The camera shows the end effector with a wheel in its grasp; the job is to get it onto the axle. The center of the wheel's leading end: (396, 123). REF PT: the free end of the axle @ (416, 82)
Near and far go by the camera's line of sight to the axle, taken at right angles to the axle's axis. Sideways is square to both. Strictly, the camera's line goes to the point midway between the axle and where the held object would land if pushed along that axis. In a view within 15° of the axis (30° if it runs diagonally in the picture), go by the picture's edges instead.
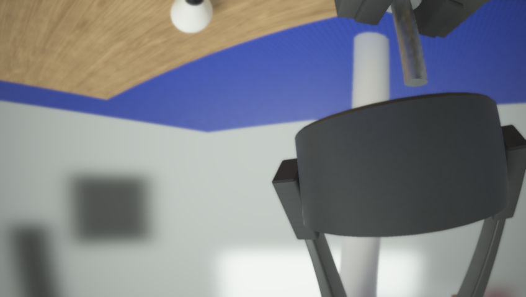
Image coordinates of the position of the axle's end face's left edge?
(404, 83)
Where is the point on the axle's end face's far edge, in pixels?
(416, 86)
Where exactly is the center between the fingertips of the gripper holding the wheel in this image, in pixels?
(401, 153)
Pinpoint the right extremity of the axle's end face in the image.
(427, 81)
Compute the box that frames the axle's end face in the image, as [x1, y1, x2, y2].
[404, 78, 427, 86]
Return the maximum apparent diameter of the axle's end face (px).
23
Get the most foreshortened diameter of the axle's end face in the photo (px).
8
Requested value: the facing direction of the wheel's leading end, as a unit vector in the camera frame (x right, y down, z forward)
[-0.09, -0.99, 0.13]
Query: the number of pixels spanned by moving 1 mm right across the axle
3.8
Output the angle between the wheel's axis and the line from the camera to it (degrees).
81
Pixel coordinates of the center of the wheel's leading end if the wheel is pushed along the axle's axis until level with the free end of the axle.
(392, 83)
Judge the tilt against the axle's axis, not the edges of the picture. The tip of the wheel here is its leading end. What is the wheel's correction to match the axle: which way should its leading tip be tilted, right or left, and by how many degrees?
Right, 6 degrees
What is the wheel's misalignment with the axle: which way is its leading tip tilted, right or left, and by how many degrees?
Left, 6 degrees
